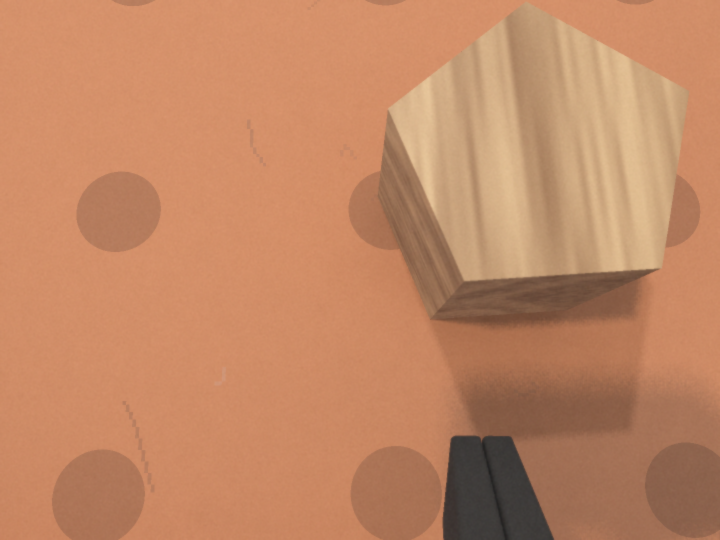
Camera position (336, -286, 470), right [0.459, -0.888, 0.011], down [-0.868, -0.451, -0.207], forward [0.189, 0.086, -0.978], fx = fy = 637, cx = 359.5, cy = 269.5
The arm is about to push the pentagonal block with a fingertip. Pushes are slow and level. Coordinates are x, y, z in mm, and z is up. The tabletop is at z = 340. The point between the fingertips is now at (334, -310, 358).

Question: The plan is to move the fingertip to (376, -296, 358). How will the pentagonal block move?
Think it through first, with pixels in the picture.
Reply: The push goes from (476, 482) to (504, 237).
In the picture, it goes mostly up.
The center of mass is at (512, 191). Projected to the push's height, it's at (508, 196).
The push's line passes through the center of mass.
Pushing up, through the center of mass, slides it with almost no turn.
Answer: It slides along with almost no turn.

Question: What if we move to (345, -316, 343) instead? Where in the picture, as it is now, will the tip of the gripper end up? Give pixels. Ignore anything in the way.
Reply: (511, 436)
